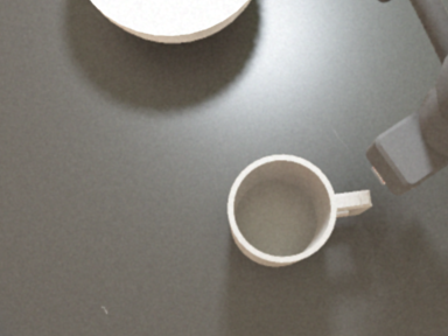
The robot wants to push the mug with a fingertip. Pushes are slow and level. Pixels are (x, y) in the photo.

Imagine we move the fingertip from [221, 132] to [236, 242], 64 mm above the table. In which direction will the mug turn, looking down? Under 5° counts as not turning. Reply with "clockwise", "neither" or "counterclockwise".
counterclockwise
